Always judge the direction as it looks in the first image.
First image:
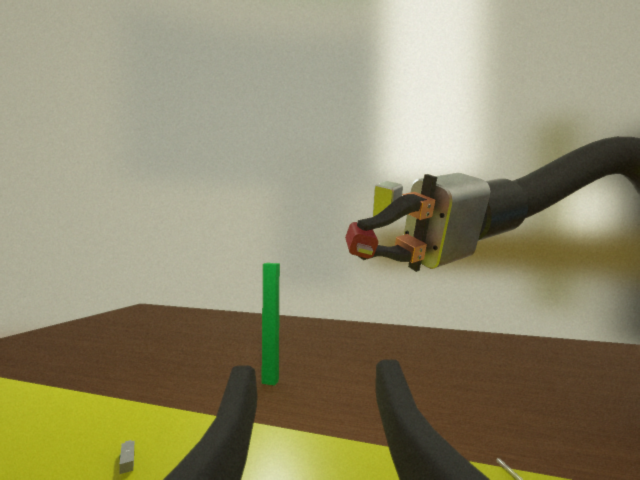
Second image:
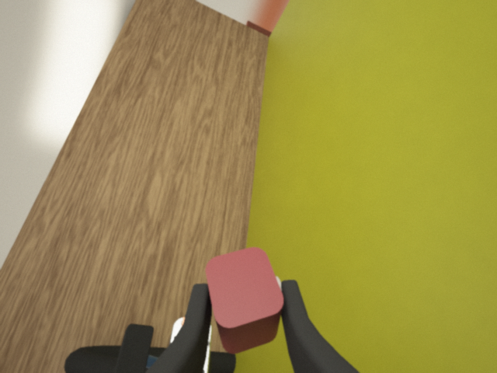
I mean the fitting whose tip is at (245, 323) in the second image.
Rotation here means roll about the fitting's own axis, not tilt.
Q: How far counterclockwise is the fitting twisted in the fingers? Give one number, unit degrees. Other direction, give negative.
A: -14
